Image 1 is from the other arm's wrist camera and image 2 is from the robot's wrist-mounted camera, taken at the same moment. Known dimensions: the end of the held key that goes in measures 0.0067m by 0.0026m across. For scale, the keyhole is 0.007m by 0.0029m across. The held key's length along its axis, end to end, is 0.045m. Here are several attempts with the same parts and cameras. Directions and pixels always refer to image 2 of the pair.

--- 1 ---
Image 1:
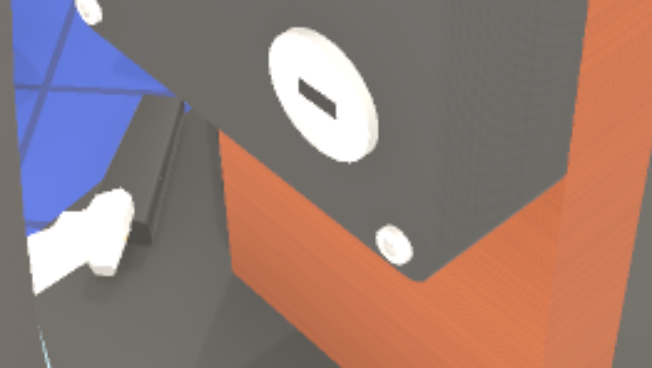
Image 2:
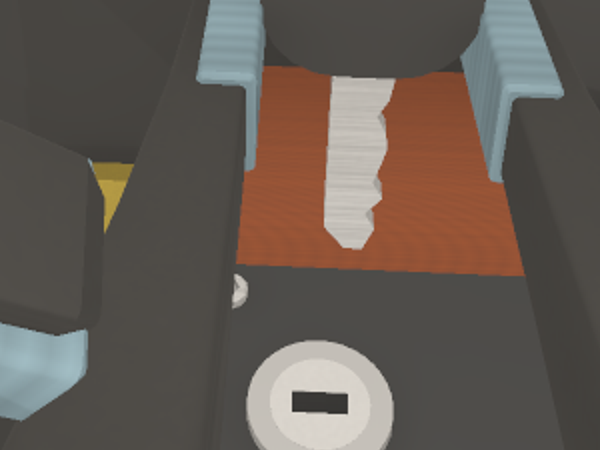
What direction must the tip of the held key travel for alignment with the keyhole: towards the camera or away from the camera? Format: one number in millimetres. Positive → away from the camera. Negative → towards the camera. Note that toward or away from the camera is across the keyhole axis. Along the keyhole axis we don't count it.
-0.4

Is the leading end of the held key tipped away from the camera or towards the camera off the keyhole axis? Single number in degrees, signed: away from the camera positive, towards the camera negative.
-1

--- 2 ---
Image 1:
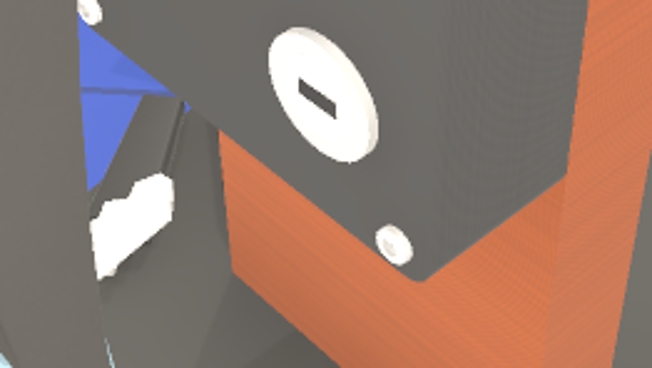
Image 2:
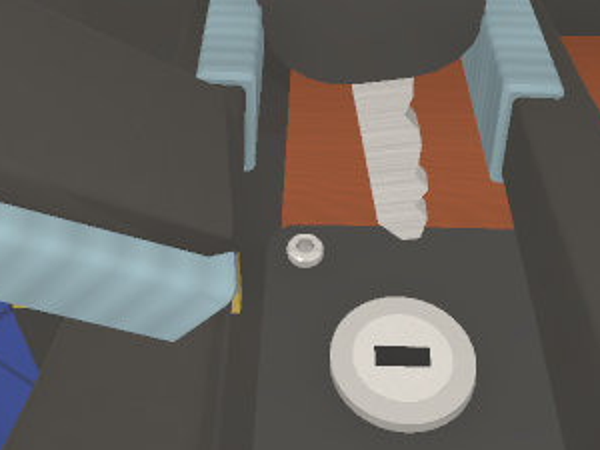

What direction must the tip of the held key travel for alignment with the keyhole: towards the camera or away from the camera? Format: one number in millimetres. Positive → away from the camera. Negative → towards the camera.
1.5

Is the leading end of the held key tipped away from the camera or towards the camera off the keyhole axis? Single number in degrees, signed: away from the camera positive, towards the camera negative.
2
